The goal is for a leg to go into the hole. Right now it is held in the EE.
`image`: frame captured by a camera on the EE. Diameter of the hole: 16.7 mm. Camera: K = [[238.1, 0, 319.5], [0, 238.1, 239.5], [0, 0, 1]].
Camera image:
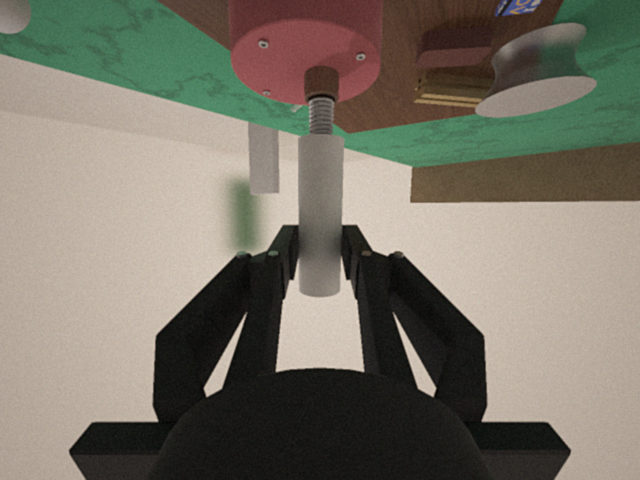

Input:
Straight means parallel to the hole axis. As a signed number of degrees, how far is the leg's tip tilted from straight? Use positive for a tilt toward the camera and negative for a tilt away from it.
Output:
+2°
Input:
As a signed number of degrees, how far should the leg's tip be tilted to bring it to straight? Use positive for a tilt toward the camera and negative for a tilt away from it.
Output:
-2°
